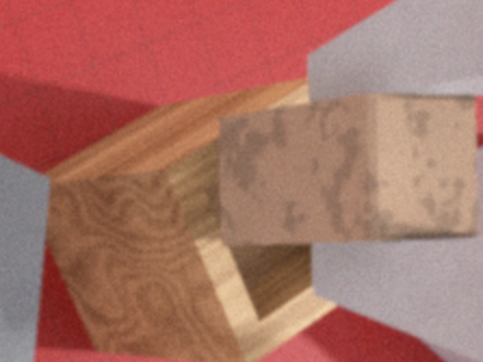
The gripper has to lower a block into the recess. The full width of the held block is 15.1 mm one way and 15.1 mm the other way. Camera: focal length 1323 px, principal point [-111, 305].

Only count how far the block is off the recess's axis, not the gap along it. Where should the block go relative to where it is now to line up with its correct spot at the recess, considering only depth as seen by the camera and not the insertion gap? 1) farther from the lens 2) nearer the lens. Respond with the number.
1
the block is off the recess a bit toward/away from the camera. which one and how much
toward, 5.3 mm
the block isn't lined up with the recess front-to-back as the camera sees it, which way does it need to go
back, away from the camera
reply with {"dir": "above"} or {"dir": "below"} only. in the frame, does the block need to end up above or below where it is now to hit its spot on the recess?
{"dir": "below"}
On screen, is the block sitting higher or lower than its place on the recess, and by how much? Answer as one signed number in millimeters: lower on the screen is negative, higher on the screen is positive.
+4.8 mm
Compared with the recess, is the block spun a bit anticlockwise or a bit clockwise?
clockwise
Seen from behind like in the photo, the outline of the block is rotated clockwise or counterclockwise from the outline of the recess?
clockwise
